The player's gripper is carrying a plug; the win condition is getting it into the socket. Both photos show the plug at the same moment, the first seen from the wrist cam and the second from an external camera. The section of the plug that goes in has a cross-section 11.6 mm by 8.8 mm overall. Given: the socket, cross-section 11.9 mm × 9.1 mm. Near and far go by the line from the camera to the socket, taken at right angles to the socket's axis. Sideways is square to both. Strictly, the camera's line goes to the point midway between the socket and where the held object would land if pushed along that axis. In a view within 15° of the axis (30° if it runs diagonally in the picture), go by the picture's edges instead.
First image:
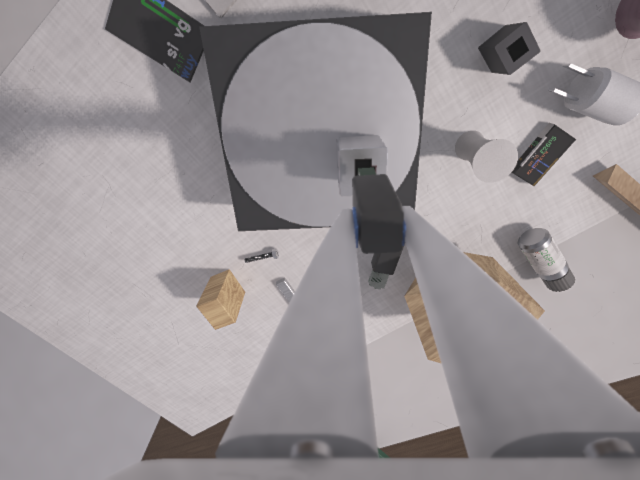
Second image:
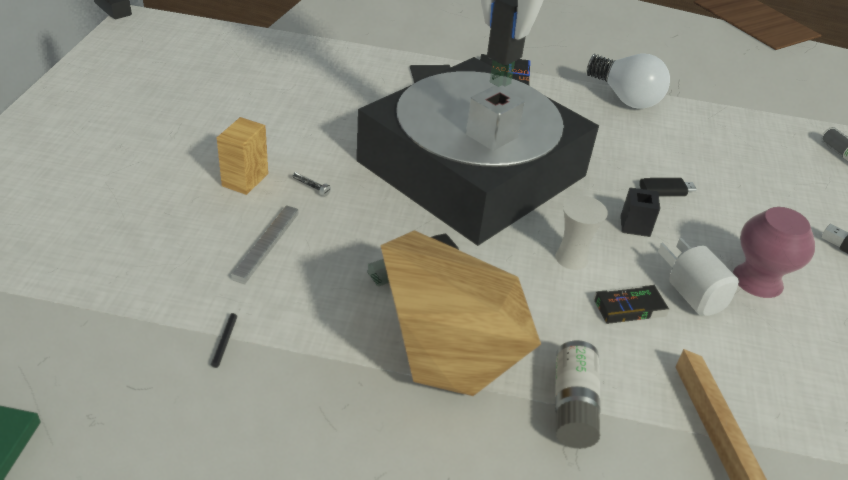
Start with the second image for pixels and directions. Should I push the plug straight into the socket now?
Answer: Yes. It's lined up and straight, so slide it straight in.
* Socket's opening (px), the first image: (363, 172)
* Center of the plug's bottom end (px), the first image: (366, 180)
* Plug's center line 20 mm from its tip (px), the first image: (371, 198)
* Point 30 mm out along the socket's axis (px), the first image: (371, 196)
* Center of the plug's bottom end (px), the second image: (500, 81)
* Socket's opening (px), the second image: (497, 98)
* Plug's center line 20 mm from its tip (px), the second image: (505, 48)
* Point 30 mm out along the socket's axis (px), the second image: (505, 50)
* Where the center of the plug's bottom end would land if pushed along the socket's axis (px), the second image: (497, 99)
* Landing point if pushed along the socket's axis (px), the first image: (363, 172)
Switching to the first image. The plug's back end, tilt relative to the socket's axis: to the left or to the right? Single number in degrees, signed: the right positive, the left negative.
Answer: -1
